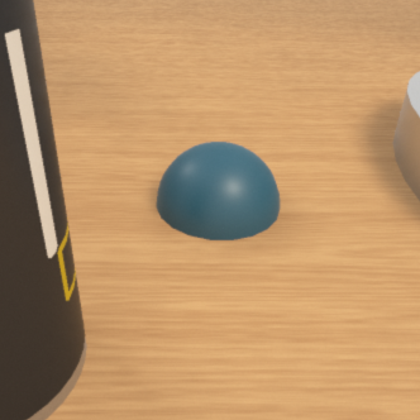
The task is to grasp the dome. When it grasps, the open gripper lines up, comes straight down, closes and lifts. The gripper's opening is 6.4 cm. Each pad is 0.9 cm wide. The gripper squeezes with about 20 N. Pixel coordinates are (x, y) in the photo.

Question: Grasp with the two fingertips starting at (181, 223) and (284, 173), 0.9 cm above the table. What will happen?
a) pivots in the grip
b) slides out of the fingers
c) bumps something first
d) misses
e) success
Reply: e
